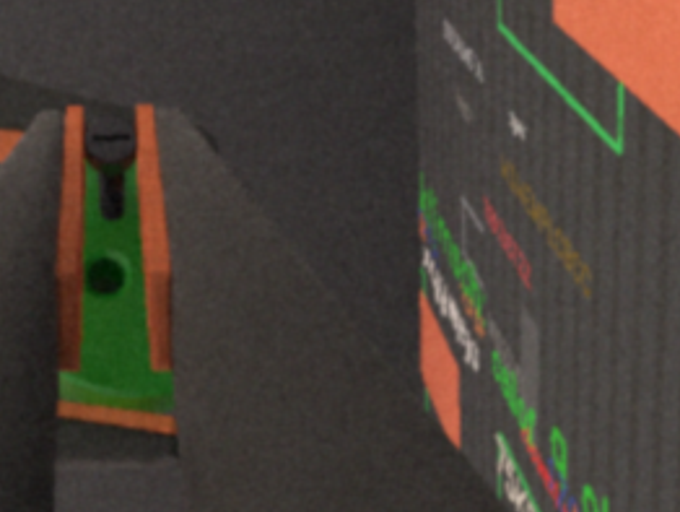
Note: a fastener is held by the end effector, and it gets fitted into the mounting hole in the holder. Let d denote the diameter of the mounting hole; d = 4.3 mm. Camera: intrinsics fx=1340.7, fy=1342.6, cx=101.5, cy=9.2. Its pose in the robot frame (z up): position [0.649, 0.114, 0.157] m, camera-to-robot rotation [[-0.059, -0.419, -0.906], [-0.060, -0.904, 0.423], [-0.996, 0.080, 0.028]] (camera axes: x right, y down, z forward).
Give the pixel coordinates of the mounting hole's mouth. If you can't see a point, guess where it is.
(106, 274)
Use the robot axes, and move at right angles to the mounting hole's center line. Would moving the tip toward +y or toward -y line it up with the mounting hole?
-y
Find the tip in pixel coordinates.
(112, 210)
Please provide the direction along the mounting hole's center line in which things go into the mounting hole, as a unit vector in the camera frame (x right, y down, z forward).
[-0.02, 0.42, 0.91]
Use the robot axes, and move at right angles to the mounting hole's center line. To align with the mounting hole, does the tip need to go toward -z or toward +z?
+z
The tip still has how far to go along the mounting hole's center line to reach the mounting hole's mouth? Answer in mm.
Can't tell exactly from nearly end-on: probably 0 to 4 mm. A look from the side would help.
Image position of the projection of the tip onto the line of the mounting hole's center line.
(107, 273)
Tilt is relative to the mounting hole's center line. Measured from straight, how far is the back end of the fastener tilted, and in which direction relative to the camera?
8°, away from the camera
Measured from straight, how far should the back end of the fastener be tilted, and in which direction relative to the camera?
8°, toward the camera
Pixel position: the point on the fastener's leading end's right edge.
(125, 211)
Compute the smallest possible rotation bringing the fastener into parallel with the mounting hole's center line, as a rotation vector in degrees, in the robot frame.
[-1, 1, -8]
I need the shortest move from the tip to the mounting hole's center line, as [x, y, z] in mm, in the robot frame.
[0.1, -7.2, 1.0]
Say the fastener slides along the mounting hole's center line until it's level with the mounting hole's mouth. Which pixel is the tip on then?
(112, 211)
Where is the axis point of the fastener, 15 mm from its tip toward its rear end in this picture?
(110, 149)
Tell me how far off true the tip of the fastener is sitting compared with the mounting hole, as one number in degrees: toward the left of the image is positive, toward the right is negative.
-3°
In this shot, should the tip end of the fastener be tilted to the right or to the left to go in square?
It should be tilted to the left.
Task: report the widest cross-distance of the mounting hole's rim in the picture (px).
39 px
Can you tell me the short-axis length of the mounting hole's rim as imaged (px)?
38 px
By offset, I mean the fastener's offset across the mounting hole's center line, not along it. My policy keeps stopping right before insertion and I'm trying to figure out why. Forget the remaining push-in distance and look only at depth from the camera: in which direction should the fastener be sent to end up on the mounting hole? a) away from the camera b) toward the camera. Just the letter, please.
b
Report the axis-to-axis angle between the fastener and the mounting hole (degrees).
8 deg
